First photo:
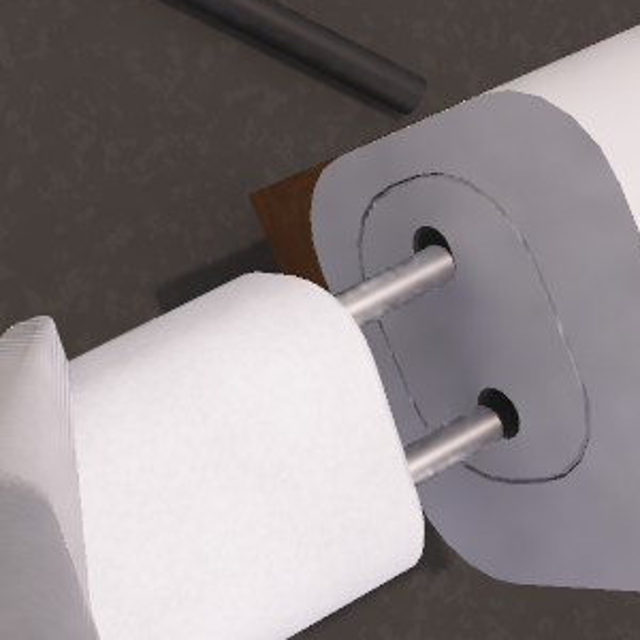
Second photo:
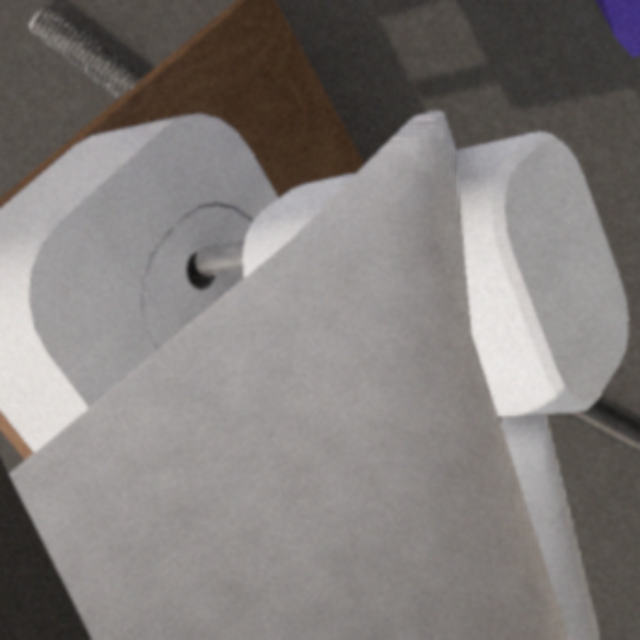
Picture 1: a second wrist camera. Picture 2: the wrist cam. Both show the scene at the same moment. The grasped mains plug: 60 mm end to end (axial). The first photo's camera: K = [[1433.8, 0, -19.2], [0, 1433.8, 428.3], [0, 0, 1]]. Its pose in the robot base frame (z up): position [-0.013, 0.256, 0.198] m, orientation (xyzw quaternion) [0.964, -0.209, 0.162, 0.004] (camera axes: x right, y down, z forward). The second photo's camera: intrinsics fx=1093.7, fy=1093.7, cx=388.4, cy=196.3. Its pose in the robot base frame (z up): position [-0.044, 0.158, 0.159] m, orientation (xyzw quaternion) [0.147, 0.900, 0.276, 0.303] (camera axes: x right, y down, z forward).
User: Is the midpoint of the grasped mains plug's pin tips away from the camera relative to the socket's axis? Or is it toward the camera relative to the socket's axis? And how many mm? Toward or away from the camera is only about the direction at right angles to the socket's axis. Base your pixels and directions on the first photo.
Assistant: 0.6 mm toward
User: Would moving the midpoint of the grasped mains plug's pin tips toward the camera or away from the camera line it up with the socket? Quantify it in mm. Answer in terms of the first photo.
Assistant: 0.6 mm away
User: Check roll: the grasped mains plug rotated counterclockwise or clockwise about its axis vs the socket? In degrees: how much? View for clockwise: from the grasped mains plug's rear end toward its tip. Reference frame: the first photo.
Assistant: 12° clockwise
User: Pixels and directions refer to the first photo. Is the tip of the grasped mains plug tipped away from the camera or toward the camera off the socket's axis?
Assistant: Toward
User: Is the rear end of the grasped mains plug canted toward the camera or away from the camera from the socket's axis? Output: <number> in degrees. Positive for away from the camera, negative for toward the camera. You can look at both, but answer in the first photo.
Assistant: 4
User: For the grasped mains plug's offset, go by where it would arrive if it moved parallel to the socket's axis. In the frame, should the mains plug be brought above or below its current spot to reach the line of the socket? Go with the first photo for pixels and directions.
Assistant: Above
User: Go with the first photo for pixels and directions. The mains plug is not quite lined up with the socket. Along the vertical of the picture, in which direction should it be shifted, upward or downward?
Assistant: Upward
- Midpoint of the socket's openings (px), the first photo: (465, 333)
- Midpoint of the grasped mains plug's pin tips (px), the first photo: (468, 342)
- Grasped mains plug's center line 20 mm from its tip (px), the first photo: (318, 423)
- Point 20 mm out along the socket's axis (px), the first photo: (320, 407)
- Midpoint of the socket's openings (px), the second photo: (231, 317)
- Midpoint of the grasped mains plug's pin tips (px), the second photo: (228, 315)
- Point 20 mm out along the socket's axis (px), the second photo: (324, 313)
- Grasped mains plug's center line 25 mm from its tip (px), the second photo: (351, 298)
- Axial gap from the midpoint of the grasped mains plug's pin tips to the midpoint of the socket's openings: 0.7 mm
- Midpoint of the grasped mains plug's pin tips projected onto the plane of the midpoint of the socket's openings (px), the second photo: (225, 315)
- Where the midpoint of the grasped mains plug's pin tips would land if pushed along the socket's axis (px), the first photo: (473, 340)
